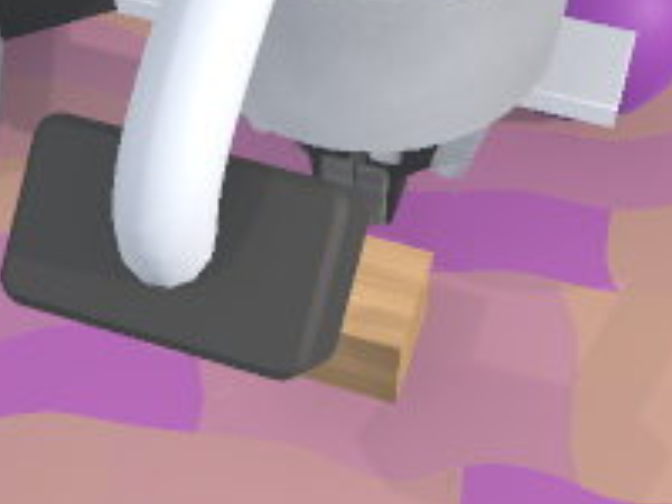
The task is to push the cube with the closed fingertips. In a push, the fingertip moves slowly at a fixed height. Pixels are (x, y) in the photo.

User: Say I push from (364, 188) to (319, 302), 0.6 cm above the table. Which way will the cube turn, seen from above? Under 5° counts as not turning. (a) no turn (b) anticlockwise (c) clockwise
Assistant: b
